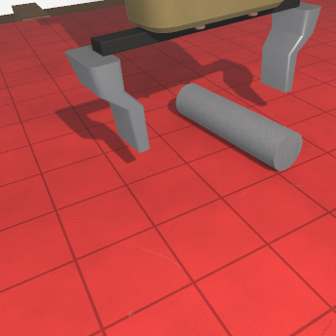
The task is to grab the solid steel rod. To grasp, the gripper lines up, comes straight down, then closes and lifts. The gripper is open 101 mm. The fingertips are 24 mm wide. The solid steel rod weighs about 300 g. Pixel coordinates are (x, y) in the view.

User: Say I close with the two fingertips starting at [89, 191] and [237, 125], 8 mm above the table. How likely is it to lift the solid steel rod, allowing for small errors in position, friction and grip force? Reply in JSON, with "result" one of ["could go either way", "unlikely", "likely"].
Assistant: {"result": "unlikely"}
